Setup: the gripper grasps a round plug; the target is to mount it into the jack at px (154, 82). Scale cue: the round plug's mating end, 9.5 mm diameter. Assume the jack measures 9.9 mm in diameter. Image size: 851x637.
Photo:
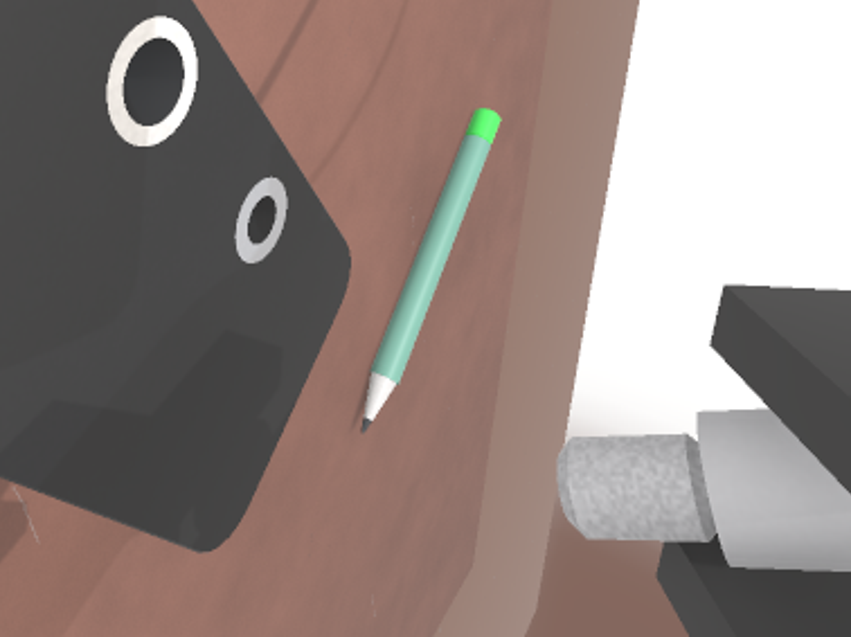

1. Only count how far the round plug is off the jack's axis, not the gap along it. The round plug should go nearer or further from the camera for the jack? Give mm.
Nearer, 31.0 mm.
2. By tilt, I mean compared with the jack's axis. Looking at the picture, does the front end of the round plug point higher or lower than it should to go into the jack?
lower
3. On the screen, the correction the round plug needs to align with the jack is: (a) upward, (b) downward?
(a) upward
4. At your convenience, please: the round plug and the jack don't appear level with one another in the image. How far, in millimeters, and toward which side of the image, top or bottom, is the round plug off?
Toward the bottom, 25.7 mm
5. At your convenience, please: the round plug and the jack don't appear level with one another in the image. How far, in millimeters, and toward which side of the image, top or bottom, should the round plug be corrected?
Toward the top, 25.7 mm
